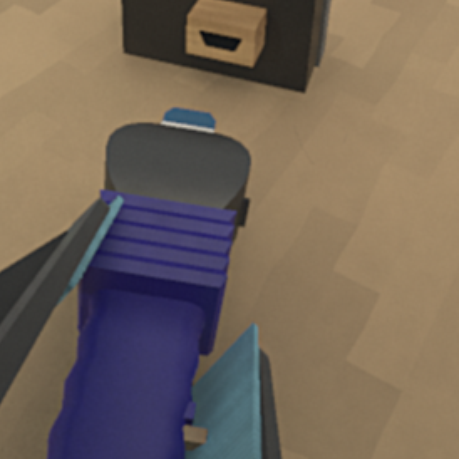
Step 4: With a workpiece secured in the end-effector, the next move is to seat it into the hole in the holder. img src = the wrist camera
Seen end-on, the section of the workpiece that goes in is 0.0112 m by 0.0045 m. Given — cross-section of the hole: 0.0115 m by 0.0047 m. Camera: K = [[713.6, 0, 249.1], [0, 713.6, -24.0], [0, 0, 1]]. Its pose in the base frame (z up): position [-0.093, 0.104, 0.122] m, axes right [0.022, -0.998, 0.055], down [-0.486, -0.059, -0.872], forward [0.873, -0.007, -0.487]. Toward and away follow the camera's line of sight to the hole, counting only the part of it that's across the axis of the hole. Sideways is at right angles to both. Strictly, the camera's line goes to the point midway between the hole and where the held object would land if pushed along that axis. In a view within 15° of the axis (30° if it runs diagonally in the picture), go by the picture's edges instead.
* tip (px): [191, 115]
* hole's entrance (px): [220, 41]
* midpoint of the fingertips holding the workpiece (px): [154, 297]
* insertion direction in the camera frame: [0.28, -0.46, 0.85]
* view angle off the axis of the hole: 38 deg
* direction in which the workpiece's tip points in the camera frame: [0.09, -0.53, 0.85]
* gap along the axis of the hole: 27.6 mm
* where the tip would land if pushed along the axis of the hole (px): [229, 47]
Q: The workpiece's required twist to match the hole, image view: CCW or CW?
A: CCW
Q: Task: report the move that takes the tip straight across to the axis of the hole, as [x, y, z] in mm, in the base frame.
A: [0.6, 2.3, 1.1]
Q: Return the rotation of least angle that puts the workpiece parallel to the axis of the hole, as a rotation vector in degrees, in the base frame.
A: [1, 3, -11]
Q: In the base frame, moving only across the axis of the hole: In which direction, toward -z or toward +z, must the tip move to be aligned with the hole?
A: +z
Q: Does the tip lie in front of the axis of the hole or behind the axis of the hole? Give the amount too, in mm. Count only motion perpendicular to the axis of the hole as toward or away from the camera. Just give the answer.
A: behind, 0.2 mm
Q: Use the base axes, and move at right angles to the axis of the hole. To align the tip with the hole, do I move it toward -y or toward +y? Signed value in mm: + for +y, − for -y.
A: 2.3
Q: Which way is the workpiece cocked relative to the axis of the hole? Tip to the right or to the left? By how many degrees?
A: left, 12 deg
